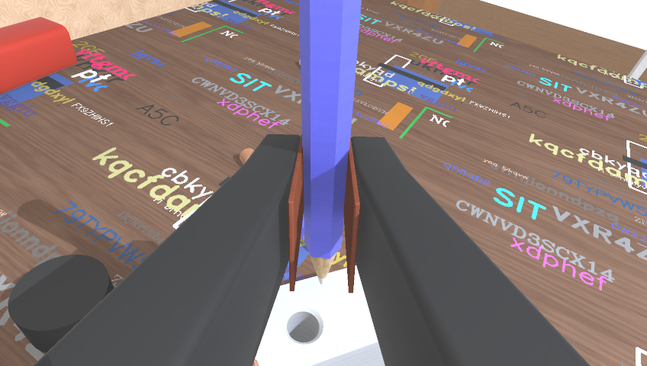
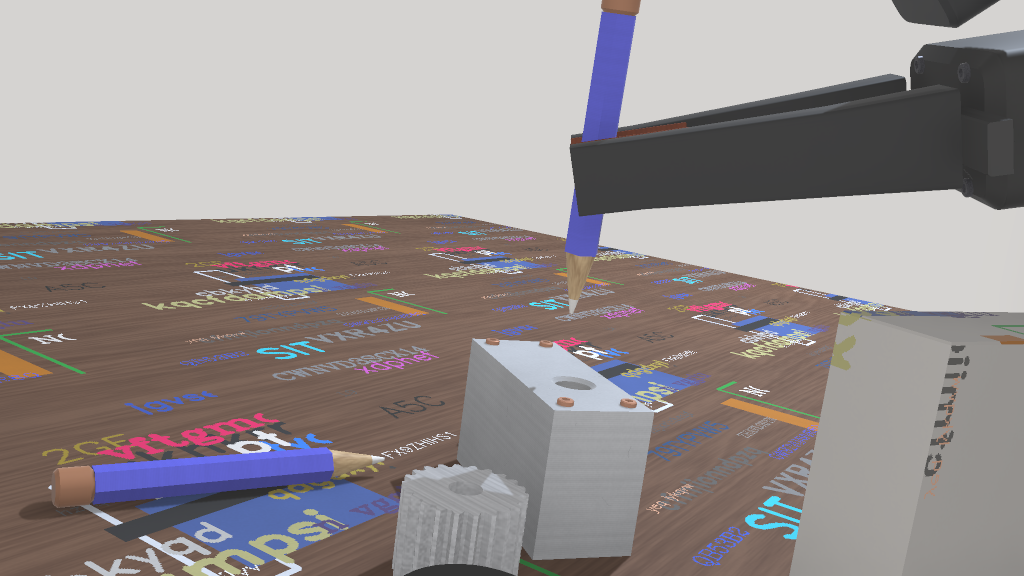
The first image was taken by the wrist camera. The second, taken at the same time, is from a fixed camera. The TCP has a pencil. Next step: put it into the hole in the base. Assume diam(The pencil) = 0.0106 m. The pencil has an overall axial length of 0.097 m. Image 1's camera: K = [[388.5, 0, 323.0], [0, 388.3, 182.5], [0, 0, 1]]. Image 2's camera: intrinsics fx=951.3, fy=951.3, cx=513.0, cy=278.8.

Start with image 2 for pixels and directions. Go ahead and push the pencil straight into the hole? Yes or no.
No. Swing the pencil's upper end 7° away from the viewer, pivoting on its bottom. Shift the pencil 4 mm to the right and 3 mm toward the viewer. Then slide it straight in.
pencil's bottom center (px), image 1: [321, 283]
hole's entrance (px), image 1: [303, 324]
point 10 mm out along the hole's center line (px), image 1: [306, 309]
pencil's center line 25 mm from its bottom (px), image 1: [323, 231]
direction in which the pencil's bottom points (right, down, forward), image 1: [-0.02, 0.74, 0.68]
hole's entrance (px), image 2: [573, 383]
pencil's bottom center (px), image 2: [571, 313]
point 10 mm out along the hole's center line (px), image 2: [578, 350]
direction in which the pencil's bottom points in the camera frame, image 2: [-0.13, 0.95, 0.28]
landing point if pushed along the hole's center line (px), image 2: [561, 378]
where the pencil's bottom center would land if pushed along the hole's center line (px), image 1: [313, 315]
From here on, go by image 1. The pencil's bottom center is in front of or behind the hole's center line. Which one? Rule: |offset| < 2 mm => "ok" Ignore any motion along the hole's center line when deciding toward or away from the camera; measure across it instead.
behind
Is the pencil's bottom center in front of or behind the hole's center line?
behind
